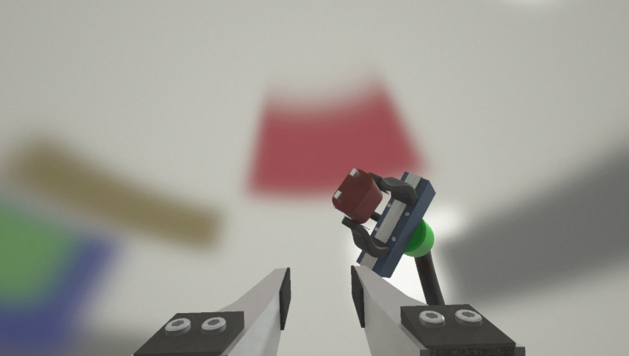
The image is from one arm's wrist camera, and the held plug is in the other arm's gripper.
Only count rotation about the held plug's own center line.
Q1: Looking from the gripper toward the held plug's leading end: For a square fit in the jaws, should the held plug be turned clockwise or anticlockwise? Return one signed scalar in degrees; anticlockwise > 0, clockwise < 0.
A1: -5
